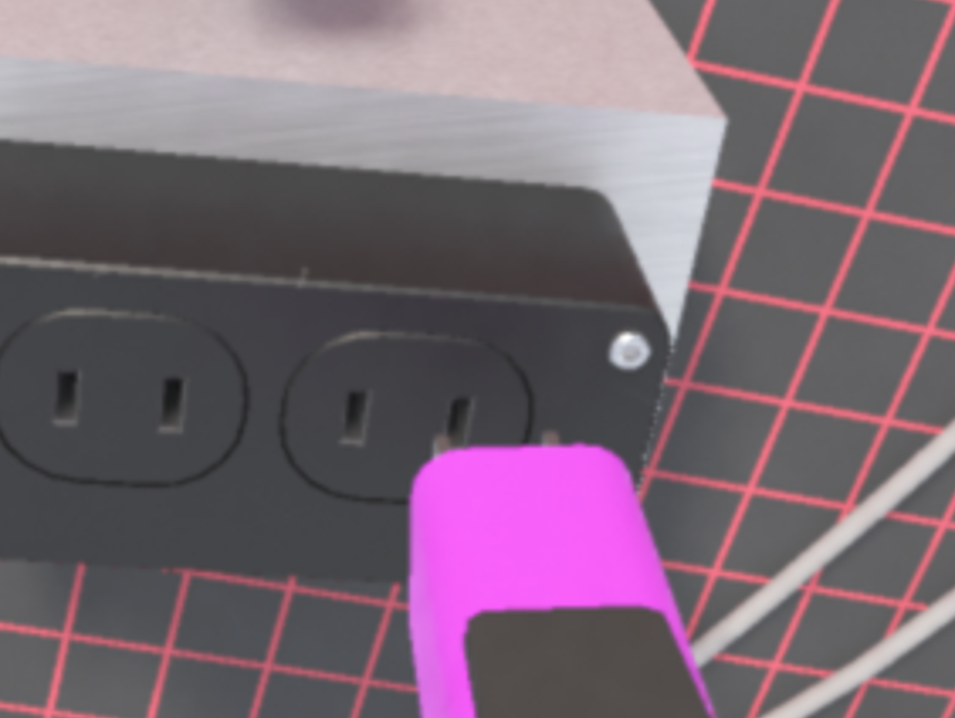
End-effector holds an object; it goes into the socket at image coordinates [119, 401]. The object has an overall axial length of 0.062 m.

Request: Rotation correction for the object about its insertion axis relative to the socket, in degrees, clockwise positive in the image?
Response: +7
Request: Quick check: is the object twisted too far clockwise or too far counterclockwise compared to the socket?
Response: counterclockwise
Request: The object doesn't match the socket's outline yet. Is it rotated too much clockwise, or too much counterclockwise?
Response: It's rotated too much counterclockwise.
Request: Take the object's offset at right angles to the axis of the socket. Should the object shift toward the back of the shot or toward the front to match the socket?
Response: Toward the front
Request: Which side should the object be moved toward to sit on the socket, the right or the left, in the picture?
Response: left
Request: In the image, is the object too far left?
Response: No
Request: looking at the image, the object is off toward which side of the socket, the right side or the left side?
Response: the right side
